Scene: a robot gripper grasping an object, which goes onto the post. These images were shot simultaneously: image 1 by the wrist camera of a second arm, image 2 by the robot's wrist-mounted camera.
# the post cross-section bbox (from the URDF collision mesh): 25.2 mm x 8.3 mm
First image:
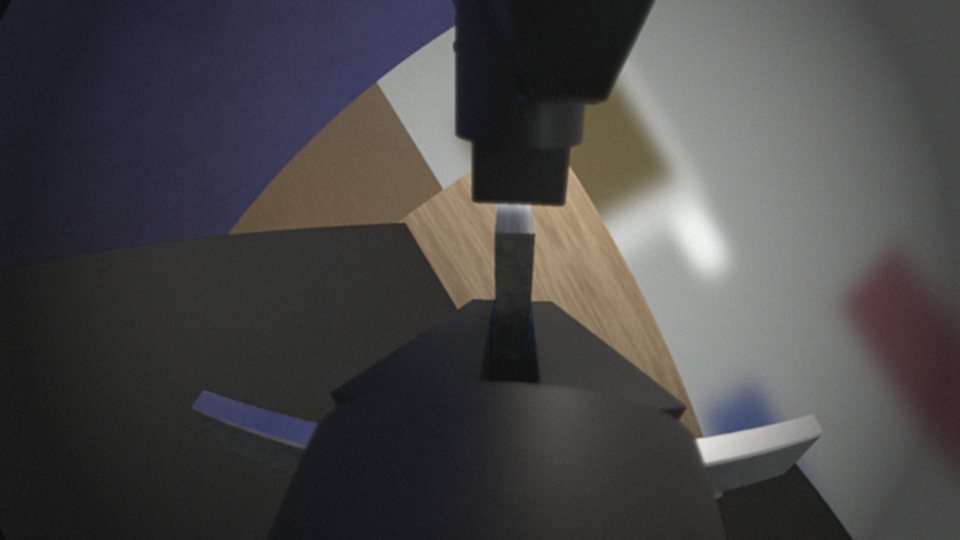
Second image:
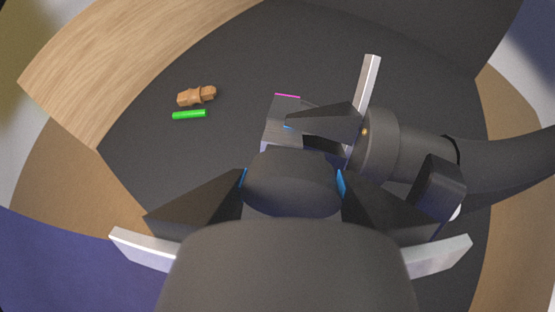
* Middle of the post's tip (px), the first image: (514, 210)
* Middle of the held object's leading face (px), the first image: (516, 180)
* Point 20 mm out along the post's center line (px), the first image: (515, 125)
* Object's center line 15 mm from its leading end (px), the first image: (518, 107)
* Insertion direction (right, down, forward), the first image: [0.02, 0.85, 0.53]
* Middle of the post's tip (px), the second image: (281, 149)
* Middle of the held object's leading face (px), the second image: (293, 159)
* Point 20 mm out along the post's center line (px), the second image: (279, 168)
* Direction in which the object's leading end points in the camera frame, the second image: [0.09, -0.50, 0.86]
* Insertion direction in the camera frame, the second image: [0.06, -0.53, 0.85]
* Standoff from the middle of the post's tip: 9.5 mm
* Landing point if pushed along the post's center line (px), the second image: (293, 151)
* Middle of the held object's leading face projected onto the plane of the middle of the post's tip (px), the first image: (515, 223)
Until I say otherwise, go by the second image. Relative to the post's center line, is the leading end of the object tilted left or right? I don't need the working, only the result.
Right
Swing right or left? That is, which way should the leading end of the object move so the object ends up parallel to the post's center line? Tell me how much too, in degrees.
Left, 2°
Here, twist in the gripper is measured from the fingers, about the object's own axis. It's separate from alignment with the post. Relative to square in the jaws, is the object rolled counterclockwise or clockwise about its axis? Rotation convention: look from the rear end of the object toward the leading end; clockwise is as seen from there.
Clockwise
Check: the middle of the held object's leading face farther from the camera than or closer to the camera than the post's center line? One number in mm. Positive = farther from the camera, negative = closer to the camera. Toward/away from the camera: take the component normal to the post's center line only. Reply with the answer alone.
0.6
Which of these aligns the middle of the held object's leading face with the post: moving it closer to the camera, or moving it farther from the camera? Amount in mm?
Closer, 0.6 mm
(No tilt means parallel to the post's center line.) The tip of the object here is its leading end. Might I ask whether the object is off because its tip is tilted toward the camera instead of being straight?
No
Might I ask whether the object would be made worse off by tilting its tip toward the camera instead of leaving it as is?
No
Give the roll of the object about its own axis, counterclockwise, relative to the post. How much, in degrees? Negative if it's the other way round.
1
